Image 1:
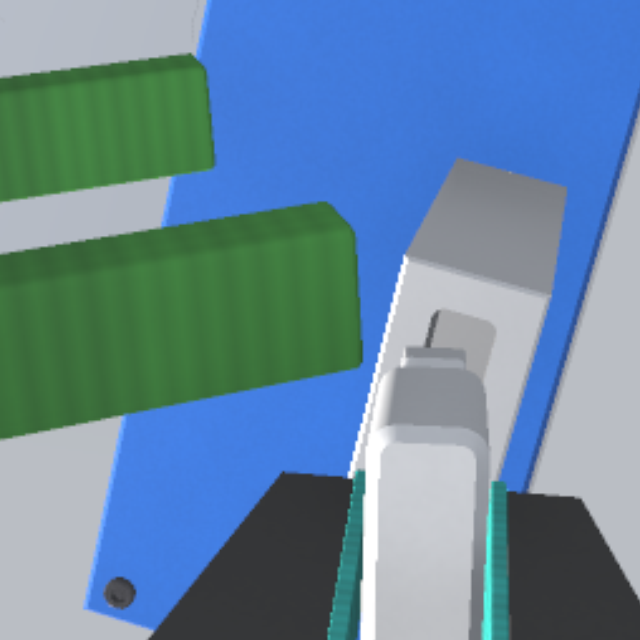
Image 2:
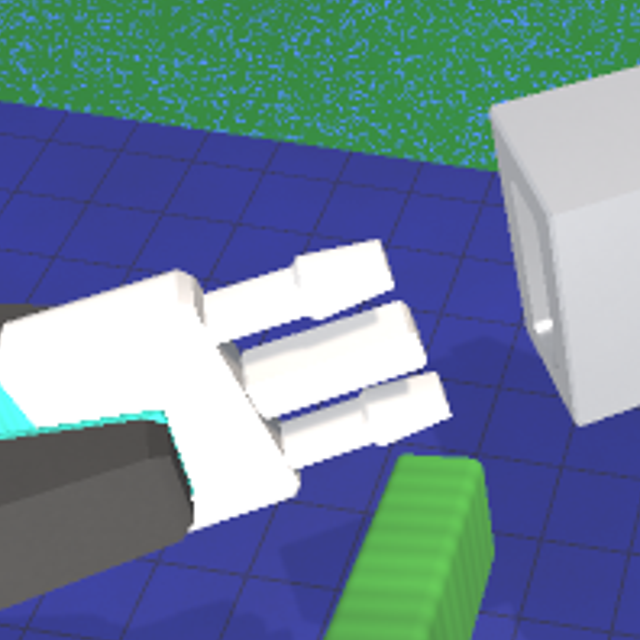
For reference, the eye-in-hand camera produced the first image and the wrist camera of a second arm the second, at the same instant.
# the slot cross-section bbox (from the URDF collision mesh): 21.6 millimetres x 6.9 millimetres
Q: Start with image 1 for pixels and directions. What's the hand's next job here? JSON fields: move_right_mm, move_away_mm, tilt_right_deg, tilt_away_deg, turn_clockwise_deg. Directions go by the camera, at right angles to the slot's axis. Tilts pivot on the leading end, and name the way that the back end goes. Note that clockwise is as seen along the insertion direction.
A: {"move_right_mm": 0.0, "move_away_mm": 1.9, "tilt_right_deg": -5, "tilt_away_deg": 6, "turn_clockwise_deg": 12}

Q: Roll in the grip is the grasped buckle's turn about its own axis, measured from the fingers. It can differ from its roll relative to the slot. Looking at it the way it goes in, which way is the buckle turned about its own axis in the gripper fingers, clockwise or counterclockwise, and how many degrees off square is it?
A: 2° counterclockwise
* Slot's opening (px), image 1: (441, 409)
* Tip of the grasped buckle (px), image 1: (431, 441)
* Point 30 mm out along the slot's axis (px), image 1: (399, 542)
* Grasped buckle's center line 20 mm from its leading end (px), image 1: (426, 521)
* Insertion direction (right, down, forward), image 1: [0.16, -0.23, 0.96]
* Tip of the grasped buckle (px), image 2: (416, 331)
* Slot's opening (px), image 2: (535, 281)
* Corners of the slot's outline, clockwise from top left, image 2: (509, 173), (536, 222), (558, 374), (535, 329)
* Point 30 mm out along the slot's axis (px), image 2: (234, 376)
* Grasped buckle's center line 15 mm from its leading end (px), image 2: (268, 380)
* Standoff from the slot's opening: 13 mm
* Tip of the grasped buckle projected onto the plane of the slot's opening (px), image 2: (537, 293)
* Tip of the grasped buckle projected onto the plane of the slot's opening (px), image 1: (446, 394)
